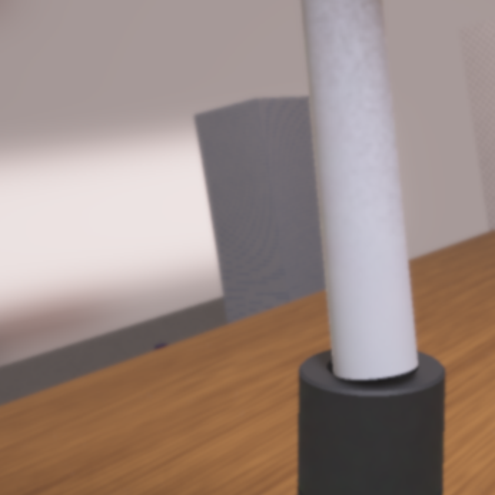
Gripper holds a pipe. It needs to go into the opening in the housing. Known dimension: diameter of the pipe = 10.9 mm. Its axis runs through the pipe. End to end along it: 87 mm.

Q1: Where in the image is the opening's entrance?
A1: (372, 365)

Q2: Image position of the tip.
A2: (375, 367)

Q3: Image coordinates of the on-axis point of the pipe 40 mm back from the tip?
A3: (347, 60)

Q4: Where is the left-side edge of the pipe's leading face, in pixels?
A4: (333, 371)

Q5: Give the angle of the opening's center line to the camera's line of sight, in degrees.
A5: 72°

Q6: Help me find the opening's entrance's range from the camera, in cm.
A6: 9.5 cm

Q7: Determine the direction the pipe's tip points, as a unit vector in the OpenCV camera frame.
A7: [0.09, 0.99, -0.04]

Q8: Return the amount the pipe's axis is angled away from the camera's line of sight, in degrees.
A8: 77°

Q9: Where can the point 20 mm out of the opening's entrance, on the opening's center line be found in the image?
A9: (374, 217)

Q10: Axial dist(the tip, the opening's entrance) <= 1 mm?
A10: Yes

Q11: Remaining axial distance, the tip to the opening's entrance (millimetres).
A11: 0.9 mm

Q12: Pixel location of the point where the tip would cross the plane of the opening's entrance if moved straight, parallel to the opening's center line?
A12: (375, 374)

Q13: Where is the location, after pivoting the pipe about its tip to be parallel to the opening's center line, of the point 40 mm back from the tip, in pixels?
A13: (381, 54)

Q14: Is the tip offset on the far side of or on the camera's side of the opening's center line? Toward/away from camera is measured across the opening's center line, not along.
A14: Camera's side

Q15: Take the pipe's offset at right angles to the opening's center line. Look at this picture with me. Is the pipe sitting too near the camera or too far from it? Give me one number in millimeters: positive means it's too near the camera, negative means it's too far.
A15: +3.6 mm

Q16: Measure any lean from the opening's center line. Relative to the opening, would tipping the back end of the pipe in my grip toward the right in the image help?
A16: Yes

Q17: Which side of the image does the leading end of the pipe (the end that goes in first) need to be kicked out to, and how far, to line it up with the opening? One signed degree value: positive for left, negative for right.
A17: 6°

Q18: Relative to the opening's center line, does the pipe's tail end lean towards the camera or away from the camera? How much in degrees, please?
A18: Away, 5°

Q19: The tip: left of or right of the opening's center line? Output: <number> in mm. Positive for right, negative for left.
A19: 0.4

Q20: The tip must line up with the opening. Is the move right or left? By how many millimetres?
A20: Left, 0.4 mm
